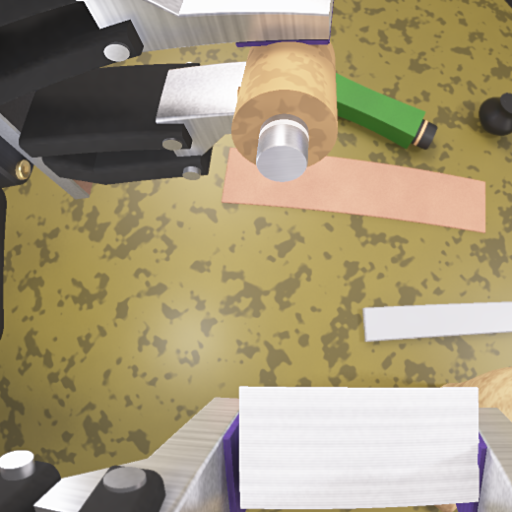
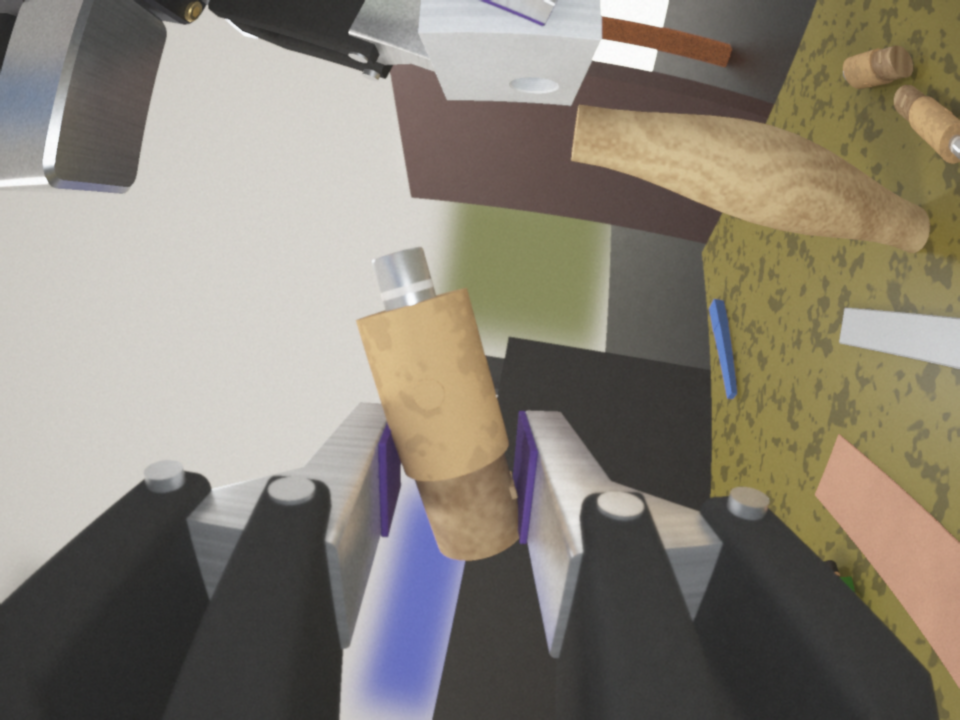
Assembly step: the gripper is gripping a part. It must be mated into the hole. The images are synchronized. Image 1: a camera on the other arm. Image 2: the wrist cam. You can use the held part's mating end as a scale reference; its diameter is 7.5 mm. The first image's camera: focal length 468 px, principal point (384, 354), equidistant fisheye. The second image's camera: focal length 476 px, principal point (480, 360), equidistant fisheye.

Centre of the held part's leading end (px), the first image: (281, 164)
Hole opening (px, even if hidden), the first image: (384, 393)
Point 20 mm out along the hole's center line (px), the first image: (383, 278)
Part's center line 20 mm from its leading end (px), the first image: (288, 89)
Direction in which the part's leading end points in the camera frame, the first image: [0.09, 0.91, -0.41]
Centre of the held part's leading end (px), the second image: (397, 253)
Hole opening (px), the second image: (533, 85)
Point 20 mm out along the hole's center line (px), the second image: (529, 193)
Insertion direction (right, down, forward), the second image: [0.04, -0.97, -0.24]
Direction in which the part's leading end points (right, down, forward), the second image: [-0.26, -0.95, -0.18]
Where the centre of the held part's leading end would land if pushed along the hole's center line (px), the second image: (408, 45)
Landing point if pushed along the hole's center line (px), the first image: (270, 386)
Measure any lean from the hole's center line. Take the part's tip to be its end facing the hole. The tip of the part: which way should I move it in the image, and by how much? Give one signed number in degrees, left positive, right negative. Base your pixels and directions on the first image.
3°
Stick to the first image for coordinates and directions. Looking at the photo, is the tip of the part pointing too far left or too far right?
It's pointing too far right.
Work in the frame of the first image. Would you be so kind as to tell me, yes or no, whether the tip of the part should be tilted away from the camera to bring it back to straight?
Yes
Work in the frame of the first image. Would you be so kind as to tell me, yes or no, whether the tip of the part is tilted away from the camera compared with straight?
No
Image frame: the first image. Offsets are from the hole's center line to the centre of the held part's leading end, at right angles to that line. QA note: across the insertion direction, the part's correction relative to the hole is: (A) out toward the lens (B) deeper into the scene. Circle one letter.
B
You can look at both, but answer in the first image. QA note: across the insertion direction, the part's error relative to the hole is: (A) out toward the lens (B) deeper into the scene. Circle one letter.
A
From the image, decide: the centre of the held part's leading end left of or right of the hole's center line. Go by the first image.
Left
